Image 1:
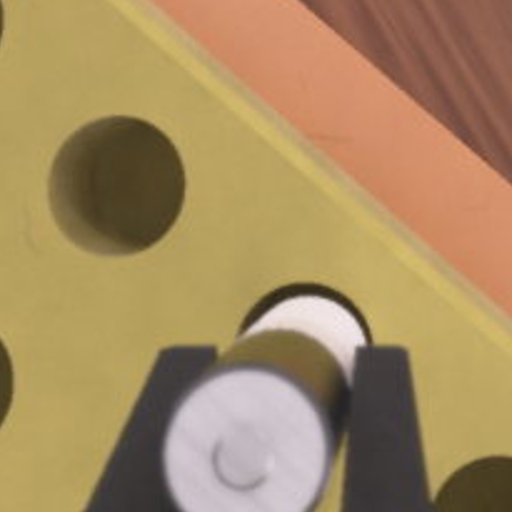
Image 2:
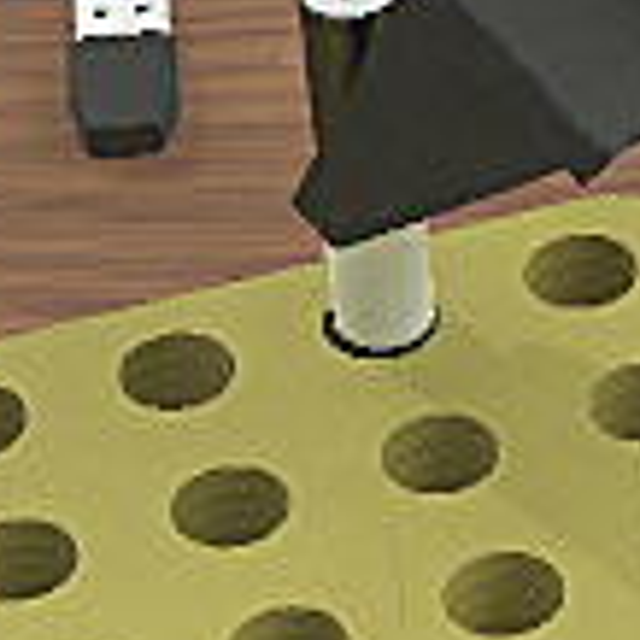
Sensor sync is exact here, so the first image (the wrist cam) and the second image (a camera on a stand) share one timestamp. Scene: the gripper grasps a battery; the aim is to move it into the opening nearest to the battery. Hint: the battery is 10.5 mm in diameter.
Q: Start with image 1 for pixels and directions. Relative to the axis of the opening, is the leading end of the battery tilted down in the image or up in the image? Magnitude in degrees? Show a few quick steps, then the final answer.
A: Leading end at (307, 358)
30 mm back along its center line: (270, 415)
If it were straight, that would be at (270, 415)
The difference has a component of 0.0 px down in the image
At about 15.39 px/mm, that's 0.0 / 15.39 = 0.0 mm
Its rear end leans asin(0.0 / 30) = 0° that way
Answer: 0°
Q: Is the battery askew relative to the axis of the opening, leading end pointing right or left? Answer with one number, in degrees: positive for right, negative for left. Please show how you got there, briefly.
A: Leading end at (307, 358)
30 mm back along its center line: (270, 415)
If it were straight, that would be at (270, 415)
The difference has a component of 0.0 px right
At about 14.59 px/mm, that's 0.0 / 14.59 = 0.0 mm
Its rear end leans asin(0.0 / 30) = 0° that way
Answer: 0
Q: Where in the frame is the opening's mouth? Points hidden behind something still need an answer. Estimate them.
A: (304, 355)
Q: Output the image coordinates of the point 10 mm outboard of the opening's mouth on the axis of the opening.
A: (293, 371)
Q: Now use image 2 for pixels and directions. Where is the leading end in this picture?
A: (384, 318)
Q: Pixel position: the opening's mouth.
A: (380, 320)
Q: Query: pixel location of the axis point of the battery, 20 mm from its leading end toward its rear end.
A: (368, 172)
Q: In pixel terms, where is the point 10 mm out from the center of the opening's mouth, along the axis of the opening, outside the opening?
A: (372, 248)
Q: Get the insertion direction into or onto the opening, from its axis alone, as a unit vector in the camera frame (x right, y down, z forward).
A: [0.03, 0.72, 0.69]
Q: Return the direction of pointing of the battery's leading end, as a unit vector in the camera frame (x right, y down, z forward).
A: [0.03, 0.72, 0.69]
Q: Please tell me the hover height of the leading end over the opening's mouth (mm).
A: 0.1
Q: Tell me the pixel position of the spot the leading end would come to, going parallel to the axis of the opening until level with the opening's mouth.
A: (384, 319)
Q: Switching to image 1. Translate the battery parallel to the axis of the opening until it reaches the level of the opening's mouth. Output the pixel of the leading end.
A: (307, 358)
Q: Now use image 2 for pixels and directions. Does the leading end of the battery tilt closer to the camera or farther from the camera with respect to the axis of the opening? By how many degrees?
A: 0°
